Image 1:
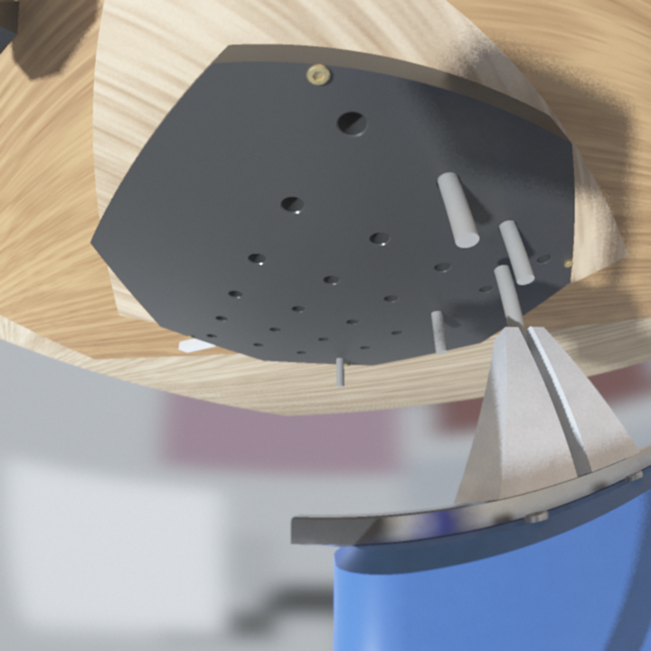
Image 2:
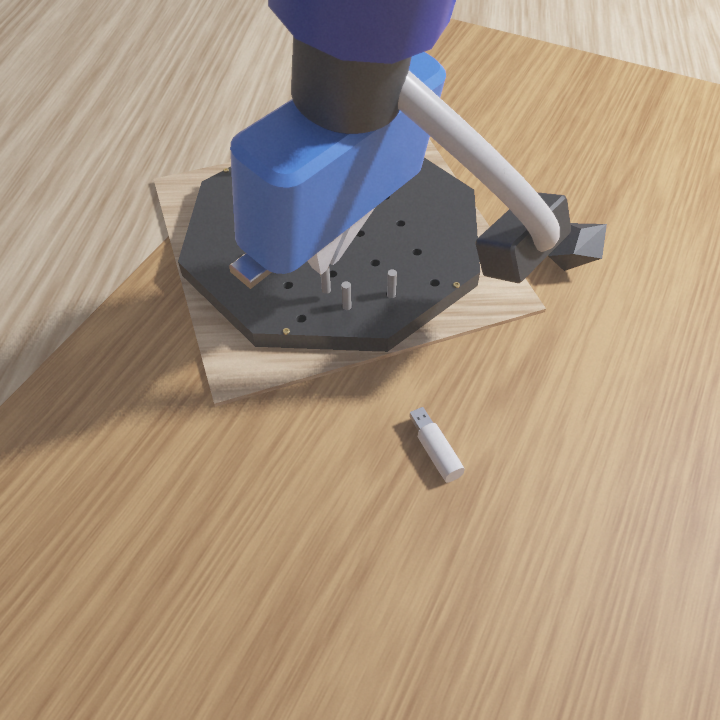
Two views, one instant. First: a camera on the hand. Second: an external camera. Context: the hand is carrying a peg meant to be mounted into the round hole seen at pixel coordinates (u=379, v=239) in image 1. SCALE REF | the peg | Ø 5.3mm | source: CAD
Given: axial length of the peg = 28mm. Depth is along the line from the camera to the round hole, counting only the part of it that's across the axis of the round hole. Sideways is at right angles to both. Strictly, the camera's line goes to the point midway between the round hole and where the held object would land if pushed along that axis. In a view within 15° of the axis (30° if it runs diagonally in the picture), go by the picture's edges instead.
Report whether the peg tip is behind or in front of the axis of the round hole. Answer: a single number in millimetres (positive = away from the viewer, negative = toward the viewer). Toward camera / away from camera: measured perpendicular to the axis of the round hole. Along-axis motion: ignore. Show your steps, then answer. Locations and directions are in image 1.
Image 1: tip at (501, 269), round hole at (379, 239)
Image 2: tip at (326, 290), round hole at (375, 262)
Let g be the gap along the axis, d the offset away from image 1's camera, and s the offset to the right in image 1
s ≈ 35.5 mm
In image 1 it looks 12.1 mm out along the axis: 0.79 g + 0.6 d - 0.15 s = 12.1
In image 2 it looks -28.3 mm across the axis (right is positive): -0.97 d - 0.23 s = -28.3
Solving: g = 6.3 mm, d = 20.8 mm
=> 20.8
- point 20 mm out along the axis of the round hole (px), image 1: (385, 299)
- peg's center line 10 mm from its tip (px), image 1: (509, 297)
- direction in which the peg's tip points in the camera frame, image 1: [0.00, -0.92, 0.38]
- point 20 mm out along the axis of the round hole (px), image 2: (375, 238)
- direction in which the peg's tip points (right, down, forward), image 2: [0.01, 0.60, 0.80]
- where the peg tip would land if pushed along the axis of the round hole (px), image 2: (326, 297)
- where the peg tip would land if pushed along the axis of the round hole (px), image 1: (496, 253)

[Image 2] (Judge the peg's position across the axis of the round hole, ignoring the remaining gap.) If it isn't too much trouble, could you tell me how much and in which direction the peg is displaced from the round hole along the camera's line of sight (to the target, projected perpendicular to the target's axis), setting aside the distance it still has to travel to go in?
28.3 mm toward the camera
